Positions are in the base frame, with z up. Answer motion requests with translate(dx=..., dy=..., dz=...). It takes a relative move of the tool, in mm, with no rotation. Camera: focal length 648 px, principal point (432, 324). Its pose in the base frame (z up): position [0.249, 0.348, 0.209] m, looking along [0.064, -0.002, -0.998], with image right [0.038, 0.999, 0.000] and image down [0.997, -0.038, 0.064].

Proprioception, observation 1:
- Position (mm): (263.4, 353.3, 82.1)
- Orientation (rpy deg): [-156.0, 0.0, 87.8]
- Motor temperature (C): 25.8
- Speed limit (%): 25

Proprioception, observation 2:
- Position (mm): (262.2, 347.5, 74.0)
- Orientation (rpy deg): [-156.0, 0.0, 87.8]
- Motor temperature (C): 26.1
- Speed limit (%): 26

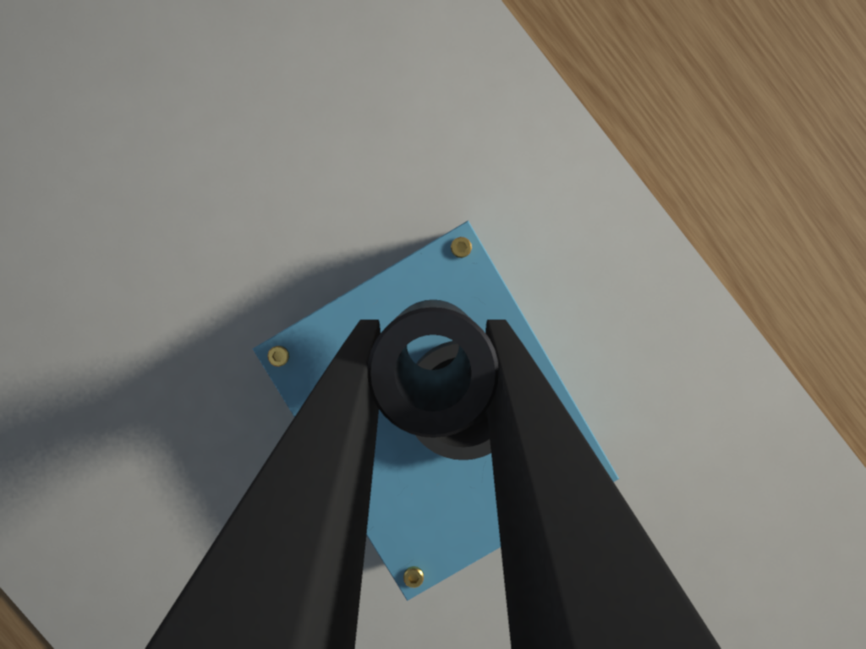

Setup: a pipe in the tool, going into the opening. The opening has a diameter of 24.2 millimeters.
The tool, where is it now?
(262.2, 347.5, 74.0)
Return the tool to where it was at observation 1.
translate(dx=1.2, dy=5.8, dz=8.1)
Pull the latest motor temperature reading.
26.1 C
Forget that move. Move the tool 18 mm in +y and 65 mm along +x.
translate(dx=65.0, dy=18.0, dz=0.0)
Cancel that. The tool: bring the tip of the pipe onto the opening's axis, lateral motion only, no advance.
translate(dx=16.7, dy=7.4, dz=0.0)
